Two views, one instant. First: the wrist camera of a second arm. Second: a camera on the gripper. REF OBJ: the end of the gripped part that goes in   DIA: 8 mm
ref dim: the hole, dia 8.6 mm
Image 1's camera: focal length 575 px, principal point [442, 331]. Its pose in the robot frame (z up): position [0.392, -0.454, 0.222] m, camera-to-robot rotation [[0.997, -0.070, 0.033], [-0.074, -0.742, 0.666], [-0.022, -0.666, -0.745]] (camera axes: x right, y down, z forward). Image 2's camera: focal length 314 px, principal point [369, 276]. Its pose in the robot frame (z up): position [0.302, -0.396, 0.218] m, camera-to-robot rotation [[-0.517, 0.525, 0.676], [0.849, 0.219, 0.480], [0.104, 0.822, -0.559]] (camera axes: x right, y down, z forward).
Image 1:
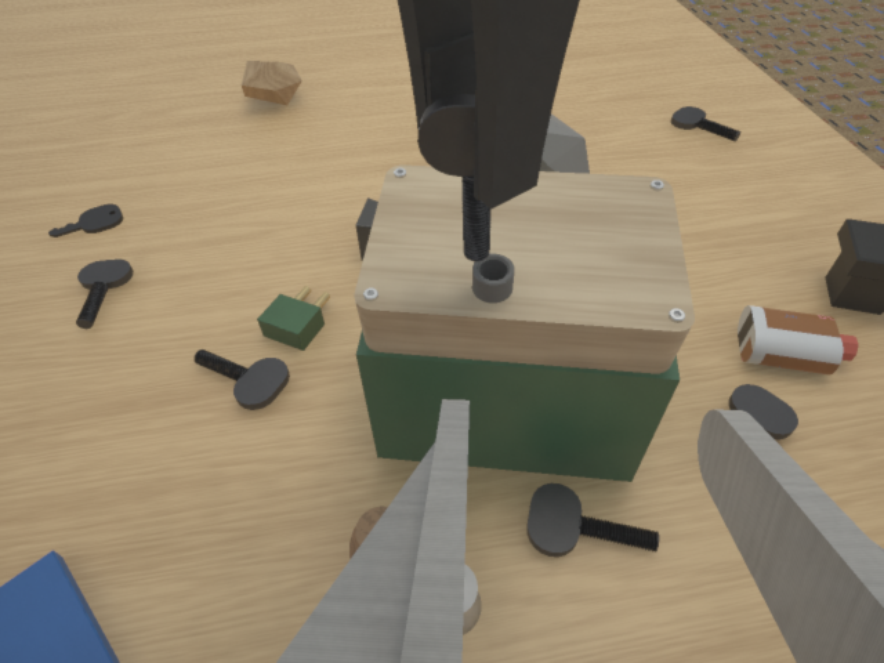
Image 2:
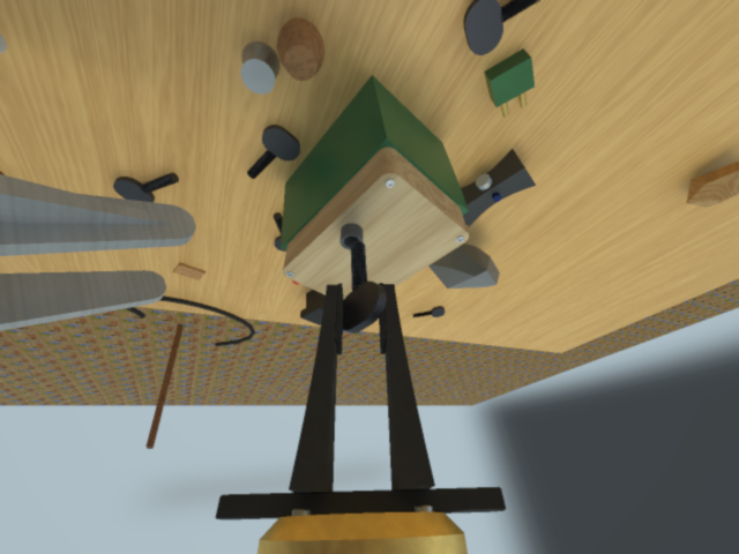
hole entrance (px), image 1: [493, 268]
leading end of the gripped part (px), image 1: [476, 252]
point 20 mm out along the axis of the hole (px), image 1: [496, 219]
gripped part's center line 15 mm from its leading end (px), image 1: [476, 213]
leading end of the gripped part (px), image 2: [357, 245]
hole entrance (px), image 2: [351, 242]
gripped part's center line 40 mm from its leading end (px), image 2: [360, 309]
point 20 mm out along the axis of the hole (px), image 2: [351, 270]
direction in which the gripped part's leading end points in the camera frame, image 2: [-0.06, -0.79, 0.61]
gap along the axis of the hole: 6.2 mm
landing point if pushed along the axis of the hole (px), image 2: [357, 237]
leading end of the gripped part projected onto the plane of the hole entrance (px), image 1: [476, 266]
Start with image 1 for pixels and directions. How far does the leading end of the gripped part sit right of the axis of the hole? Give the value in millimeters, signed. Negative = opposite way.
-5.2
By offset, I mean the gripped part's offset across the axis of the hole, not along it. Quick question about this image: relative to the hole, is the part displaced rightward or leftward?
It's displaced leftward.
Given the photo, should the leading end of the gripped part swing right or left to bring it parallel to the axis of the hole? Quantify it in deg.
left, 1°
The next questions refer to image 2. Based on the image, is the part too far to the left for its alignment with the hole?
No
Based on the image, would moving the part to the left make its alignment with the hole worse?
No
